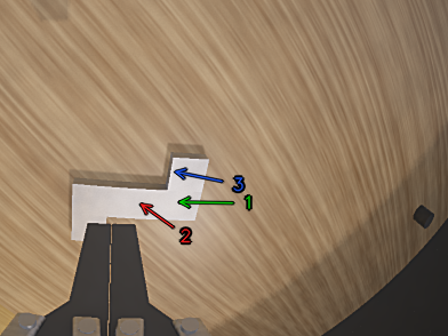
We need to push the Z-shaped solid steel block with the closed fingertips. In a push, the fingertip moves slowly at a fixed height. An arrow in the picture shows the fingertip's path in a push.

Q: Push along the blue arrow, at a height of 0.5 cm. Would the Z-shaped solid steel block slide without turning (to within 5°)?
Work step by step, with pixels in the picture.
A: The push goes from [222, 181] to [175, 171].
In the picture, it goes mostly left.
The center of mass is at [136, 200].
The push's line passes above the center of mass.
Pushing left, above the center of mass, turns it counterclockwise.
Answer: No.
